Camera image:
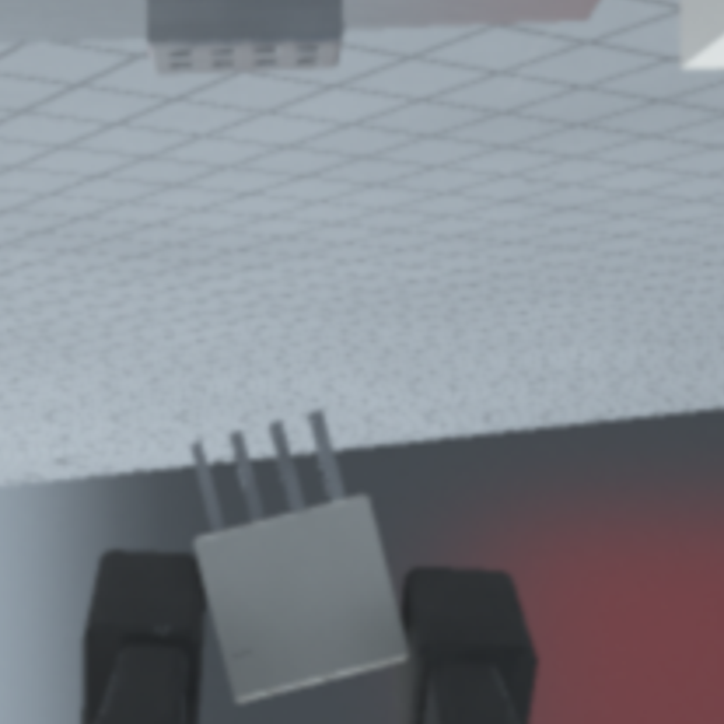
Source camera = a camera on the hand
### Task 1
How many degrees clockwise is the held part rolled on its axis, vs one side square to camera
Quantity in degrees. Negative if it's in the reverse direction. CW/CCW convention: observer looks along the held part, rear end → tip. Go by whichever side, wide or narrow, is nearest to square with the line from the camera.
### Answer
2
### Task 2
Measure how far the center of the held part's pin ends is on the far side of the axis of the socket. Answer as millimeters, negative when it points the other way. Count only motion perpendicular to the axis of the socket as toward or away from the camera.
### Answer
3.6
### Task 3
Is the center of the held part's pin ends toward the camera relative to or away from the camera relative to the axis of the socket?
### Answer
Away
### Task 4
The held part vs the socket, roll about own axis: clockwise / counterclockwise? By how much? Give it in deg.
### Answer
0°
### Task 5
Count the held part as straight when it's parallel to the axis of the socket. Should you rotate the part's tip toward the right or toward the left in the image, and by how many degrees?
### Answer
Toward the right, 13°
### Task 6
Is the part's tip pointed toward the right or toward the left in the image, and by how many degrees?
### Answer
Toward the left, 13°
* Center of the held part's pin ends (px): (255, 428)
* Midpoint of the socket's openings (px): (245, 58)
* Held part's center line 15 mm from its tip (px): (299, 597)
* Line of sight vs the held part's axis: 86°
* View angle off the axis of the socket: 74°
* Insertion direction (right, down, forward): [-0.03, -1.00, -0.02]
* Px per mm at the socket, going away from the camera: 3.4
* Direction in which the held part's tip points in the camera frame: [-0.25, -0.97, -0.01]
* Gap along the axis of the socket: 30.5 mm
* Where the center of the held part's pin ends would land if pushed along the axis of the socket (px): (246, 70)
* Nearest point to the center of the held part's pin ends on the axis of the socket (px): (254, 425)
